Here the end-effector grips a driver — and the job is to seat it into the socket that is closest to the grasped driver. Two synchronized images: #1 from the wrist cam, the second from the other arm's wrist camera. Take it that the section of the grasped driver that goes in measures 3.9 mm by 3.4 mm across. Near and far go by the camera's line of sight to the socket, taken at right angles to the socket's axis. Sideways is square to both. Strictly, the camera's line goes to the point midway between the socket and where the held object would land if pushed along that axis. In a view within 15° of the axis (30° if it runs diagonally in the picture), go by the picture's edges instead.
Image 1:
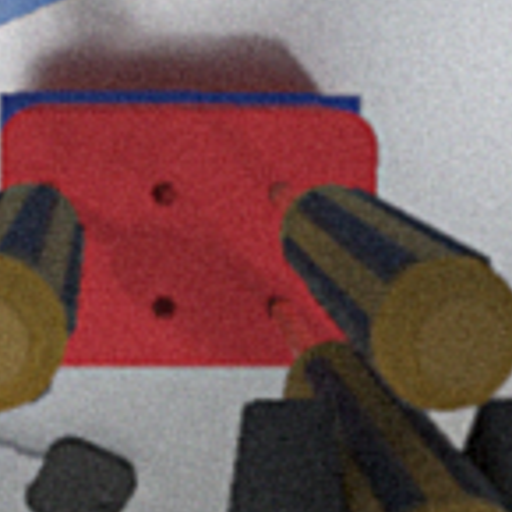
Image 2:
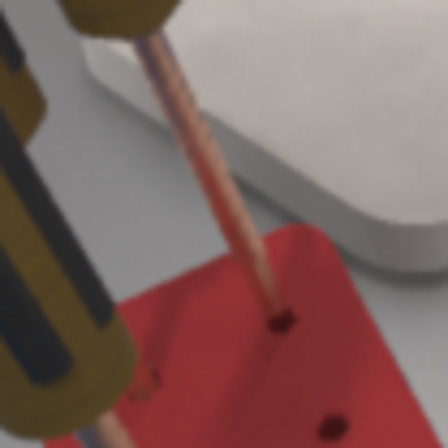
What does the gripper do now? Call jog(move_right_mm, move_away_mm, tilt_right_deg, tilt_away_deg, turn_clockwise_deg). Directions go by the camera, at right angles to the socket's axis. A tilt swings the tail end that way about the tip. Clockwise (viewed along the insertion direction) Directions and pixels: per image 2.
jog(0.1, 0.0, 0, 0, 0)

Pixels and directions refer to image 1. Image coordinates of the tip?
[280, 310]

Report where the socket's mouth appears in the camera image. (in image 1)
[278, 307]

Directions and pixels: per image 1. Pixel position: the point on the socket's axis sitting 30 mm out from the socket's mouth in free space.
[305, 348]

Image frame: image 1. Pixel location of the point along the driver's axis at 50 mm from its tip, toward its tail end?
[333, 389]

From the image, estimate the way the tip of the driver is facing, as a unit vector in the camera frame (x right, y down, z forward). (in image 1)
[0.00, -0.22, 0.98]

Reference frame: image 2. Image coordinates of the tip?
[273, 307]

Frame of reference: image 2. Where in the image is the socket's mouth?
[281, 320]

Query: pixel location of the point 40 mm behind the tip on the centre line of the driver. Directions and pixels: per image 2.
[164, 74]

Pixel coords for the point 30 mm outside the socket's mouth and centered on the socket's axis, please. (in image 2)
[204, 156]

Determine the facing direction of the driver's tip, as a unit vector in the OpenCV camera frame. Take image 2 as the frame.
[0.19, 0.70, 0.69]

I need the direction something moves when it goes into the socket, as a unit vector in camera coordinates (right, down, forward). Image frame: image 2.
[0.19, 0.70, 0.69]

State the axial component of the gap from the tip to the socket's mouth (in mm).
2.8 mm

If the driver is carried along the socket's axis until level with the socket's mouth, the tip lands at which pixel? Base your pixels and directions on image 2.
[280, 321]

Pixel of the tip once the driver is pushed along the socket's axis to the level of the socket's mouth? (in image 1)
[278, 306]
